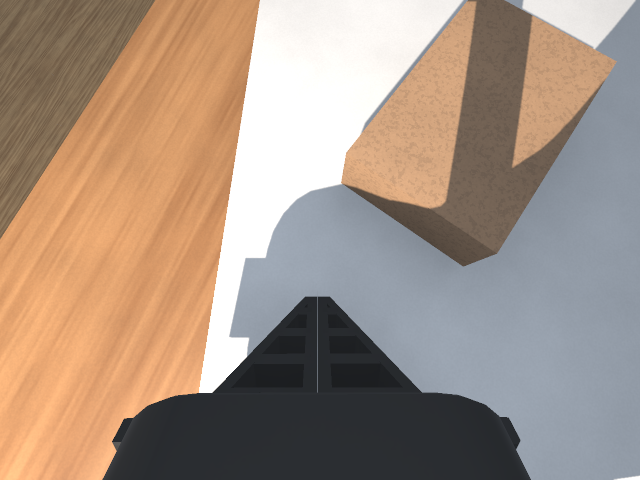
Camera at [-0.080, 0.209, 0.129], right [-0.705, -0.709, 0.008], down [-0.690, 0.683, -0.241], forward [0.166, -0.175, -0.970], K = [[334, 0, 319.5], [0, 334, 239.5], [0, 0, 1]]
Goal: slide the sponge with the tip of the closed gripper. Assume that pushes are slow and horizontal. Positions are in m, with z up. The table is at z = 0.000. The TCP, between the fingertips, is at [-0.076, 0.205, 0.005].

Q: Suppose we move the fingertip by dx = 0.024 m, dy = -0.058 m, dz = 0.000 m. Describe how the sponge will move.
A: It slides, and turns clockwise by about 10° (seen from above).

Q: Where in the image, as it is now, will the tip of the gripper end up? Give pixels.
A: [377, 161]

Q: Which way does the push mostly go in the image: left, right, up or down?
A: up

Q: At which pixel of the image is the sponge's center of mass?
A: [471, 125]
